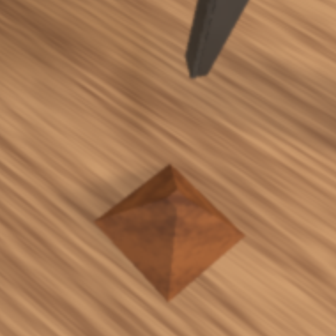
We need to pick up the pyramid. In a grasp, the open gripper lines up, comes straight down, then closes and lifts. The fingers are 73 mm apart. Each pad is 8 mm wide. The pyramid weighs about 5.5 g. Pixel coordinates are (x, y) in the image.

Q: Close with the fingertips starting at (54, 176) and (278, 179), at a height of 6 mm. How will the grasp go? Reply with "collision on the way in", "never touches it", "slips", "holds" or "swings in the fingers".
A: slips
